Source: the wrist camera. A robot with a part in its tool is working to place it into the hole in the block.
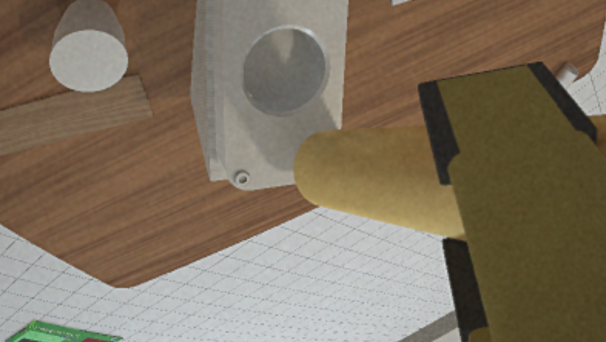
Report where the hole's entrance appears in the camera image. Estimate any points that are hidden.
[286, 71]
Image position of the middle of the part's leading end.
[329, 168]
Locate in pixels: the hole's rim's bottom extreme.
[288, 112]
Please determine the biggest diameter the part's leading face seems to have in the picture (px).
77 px
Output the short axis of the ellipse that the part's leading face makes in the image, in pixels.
70 px
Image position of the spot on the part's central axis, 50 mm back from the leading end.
[412, 176]
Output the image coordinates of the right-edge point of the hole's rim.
[326, 66]
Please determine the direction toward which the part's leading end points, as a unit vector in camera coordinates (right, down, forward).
[-0.51, 0.08, 0.86]
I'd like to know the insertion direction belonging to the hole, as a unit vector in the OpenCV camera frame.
[-0.46, -0.30, 0.84]
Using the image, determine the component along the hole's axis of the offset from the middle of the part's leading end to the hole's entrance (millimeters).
10.0 mm
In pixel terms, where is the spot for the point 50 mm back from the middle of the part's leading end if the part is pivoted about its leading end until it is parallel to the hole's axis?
[403, 245]
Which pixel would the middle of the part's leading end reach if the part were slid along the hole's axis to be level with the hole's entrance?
[318, 157]
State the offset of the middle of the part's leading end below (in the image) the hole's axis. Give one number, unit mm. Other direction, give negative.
33.2
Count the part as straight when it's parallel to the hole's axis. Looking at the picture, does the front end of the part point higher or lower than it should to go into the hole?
lower
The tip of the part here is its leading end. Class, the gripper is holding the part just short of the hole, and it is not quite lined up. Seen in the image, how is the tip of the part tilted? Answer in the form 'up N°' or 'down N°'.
down 21°
